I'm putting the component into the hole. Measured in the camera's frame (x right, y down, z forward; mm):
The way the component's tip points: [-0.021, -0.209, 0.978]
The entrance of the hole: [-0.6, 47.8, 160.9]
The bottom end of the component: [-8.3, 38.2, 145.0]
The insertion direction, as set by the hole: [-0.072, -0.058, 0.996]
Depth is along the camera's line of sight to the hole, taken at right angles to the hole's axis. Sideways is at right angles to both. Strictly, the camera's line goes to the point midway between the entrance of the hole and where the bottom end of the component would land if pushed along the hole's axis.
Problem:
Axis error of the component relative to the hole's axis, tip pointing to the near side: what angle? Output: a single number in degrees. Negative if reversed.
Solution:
8.3

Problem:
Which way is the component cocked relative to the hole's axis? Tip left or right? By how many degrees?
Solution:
3.9° right

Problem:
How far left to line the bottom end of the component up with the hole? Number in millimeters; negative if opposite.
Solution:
-7

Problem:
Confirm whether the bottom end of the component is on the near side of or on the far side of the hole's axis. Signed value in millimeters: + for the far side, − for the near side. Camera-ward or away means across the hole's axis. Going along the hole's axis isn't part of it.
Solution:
-11
